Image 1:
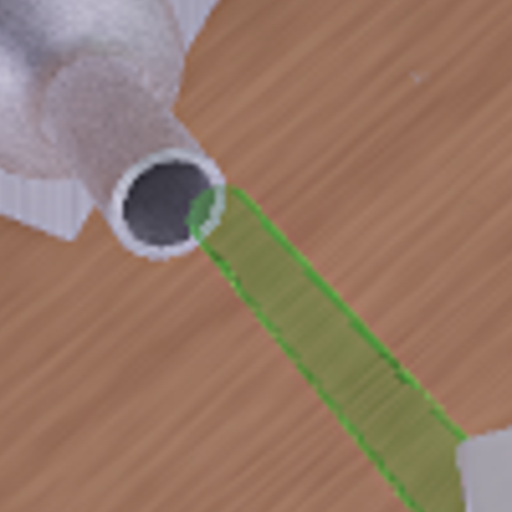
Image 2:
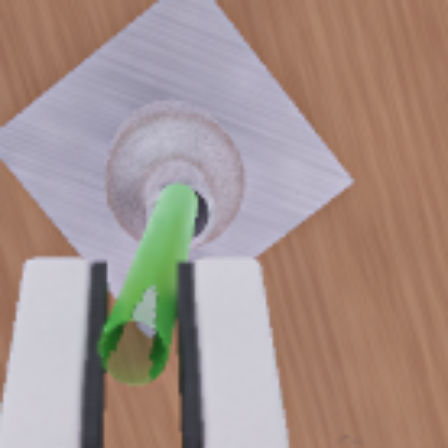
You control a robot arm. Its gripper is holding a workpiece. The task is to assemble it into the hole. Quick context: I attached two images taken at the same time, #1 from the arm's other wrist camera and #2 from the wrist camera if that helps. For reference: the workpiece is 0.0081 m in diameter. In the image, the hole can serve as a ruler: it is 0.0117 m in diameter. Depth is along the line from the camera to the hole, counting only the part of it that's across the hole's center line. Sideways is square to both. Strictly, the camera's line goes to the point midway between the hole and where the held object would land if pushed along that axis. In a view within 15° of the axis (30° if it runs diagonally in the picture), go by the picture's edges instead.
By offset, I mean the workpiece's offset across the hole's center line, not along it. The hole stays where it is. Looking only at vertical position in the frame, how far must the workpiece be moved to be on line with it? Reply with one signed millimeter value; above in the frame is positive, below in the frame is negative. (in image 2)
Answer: -3.8 mm

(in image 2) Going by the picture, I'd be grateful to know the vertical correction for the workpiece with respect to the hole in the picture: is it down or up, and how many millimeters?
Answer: Down, 3.8 mm

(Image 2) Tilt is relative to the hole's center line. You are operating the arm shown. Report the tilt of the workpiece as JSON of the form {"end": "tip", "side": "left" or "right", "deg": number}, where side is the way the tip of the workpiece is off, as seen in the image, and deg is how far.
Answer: {"end": "tip", "side": "right", "deg": 5}
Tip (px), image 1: (220, 216)
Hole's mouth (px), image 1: (169, 203)
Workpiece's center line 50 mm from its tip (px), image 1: (389, 414)
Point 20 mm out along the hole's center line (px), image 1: (226, 279)
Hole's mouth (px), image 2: (181, 214)
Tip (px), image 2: (177, 203)
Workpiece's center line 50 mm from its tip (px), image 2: (161, 257)
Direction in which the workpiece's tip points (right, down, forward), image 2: [0.08, -0.18, 0.98]
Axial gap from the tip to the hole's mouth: 9.2 mm
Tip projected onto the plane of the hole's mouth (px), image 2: (176, 196)
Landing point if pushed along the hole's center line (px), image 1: (194, 183)

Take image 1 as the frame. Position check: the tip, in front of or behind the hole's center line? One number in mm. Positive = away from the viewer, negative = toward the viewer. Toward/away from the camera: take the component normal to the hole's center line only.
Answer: -0.1

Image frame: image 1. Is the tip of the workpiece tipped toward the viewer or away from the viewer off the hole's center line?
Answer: Away

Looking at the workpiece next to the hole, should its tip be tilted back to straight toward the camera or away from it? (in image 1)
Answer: Its tip should be tilted back toward the camera.
